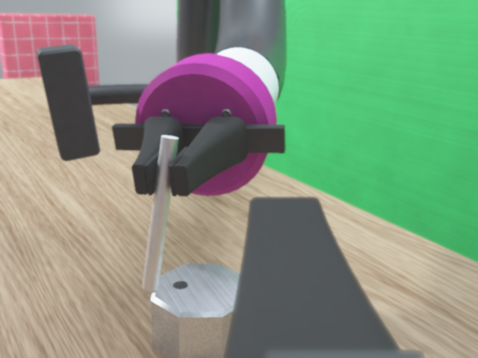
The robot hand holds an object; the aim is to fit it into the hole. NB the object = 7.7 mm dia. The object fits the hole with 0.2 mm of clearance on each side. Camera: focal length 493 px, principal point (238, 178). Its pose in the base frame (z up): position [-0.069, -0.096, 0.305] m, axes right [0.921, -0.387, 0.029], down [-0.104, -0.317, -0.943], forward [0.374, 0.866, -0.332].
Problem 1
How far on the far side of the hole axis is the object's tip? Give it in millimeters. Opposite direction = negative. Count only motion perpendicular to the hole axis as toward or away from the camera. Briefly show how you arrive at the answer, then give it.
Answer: Tip at (149, 292), hole at (180, 285)
Gap along the axis ≈ 6.7 mm
Pushed straight in, it lands at (150, 304)
Its miss has a component of 18.0 px to the near side
Scale that way ≈ 1.1 px/mm
Offset = 18.0 / 1.1 = 16.4 mm
So: -16.4
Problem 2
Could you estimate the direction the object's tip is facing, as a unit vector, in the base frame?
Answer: [-0.17, -0.06, -0.98]
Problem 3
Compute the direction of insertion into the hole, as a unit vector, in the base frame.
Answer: [0.00, 0.00, -1.00]
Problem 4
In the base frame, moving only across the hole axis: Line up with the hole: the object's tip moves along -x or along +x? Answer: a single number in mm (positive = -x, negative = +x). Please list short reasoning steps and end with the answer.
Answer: Move right ≈ 15.3 mm, along [0.97, -0.24, 0.00]
Move to the far side ≈ 16.3 mm, along [0.24, 0.97, 0.00]
x: 15.3 × 0.97 + 16.3 × 0.24 = 18.8 mm
So: -18.8
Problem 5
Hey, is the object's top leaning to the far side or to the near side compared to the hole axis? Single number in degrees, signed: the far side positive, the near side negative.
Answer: 5
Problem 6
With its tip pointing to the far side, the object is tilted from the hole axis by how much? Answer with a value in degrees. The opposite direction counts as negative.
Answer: -5
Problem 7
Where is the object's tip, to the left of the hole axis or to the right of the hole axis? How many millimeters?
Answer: 15.3 mm left
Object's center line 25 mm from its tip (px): (155, 244)
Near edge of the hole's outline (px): (180, 289)
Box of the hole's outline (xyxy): [172, 280, 188, 289]
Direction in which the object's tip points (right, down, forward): [-0.16, 0.96, 0.22]
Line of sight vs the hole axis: 58°
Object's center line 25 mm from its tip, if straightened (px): (147, 245)
